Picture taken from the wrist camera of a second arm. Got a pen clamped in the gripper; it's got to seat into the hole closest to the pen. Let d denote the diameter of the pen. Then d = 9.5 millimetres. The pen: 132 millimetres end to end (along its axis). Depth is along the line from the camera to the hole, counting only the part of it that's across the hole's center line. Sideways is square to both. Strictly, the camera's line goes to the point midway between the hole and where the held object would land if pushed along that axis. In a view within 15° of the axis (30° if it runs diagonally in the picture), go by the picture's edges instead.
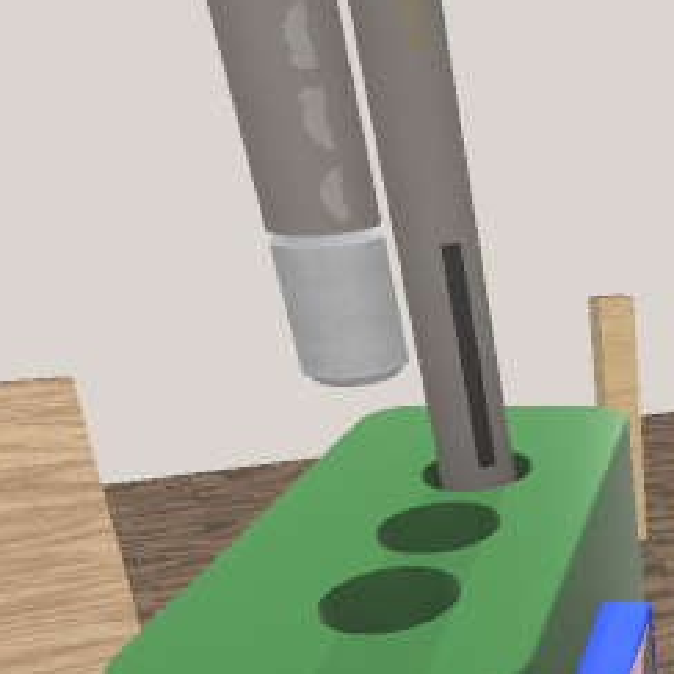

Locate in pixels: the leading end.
(358,374)

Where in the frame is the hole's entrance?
(390,598)

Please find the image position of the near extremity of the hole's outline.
(397,631)

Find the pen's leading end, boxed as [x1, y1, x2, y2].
[315, 362, 399, 386]

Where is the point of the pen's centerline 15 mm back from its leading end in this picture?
(319,203)

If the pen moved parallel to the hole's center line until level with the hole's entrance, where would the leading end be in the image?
(407,590)

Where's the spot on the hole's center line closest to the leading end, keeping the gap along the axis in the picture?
(338,379)

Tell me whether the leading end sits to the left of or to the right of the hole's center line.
right

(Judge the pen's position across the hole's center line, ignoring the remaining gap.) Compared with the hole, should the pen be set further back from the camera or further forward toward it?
Further forward

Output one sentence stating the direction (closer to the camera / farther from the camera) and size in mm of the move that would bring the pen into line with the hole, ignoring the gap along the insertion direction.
Move it 1.0 mm closer to the camera.

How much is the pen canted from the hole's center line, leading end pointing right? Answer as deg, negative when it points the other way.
0
